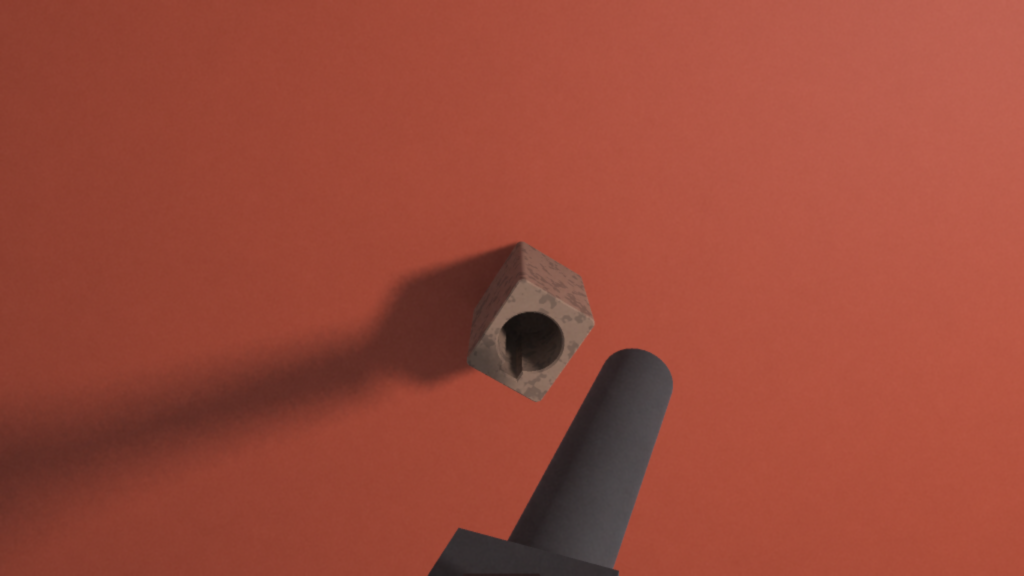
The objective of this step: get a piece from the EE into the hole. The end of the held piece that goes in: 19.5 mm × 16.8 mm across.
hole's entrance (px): (530, 342)
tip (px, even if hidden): (636, 379)
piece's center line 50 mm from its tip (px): (576, 518)
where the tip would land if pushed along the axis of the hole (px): (616, 324)
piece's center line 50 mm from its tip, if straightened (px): (687, 518)
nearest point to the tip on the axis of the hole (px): (533, 401)

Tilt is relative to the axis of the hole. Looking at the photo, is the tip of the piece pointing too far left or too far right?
It's pointing too far right.

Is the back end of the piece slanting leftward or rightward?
It slants leftward.

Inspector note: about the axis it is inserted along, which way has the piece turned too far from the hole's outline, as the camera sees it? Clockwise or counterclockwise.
counterclockwise

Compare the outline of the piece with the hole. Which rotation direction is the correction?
Clockwise
